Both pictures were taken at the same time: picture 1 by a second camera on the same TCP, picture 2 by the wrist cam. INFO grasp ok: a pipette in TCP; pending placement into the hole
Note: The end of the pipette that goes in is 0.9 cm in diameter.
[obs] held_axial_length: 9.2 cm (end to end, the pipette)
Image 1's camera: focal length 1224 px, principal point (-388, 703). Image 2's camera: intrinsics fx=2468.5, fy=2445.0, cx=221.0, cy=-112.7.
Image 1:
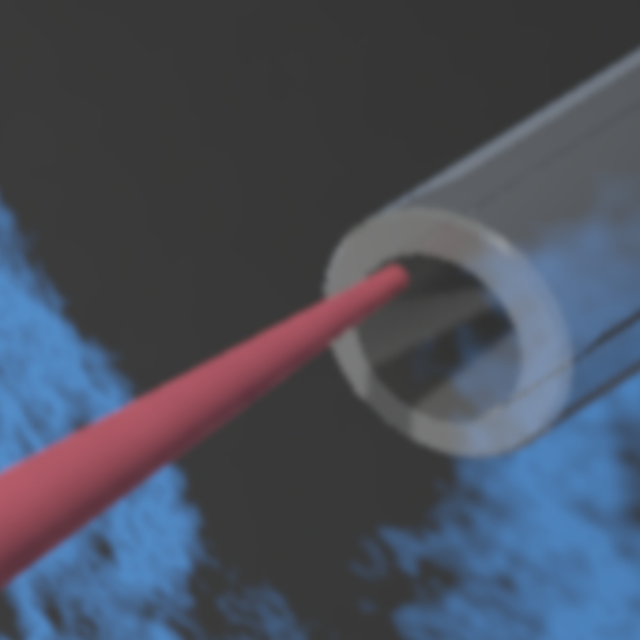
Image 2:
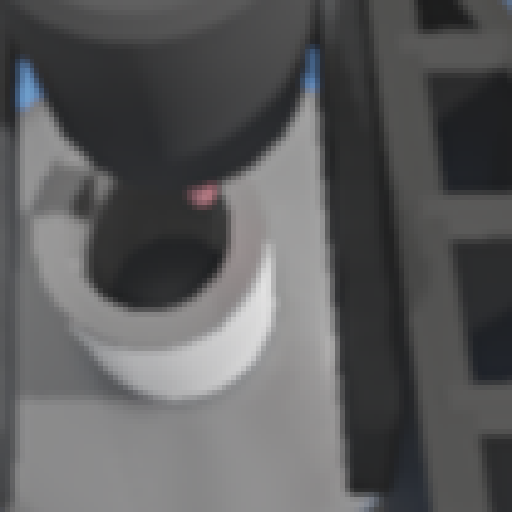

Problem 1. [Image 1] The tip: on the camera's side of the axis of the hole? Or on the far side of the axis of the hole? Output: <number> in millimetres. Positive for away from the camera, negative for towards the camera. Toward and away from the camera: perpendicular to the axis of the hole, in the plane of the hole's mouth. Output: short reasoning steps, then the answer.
Tip at (396, 278), hole at (432, 340)
Gap along the axis ≈ 0.1 mm
Pushed straight in, it lands at (398, 276)
Its miss has a component of 8.8 px towards the camera
Scale that way ≈ 11.59 px/mm
Offset = 8.8 / 11.59 = 0.8 mm
Answer: -0.8
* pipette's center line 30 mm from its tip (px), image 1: (28, 510)
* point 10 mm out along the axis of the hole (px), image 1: (312, 416)
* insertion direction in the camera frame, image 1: [0.85, -0.53, 0.06]
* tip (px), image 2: (201, 192)
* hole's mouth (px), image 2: (149, 230)
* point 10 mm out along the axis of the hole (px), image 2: (142, 211)
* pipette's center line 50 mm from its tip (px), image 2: (174, 60)
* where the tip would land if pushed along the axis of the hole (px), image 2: (201, 192)
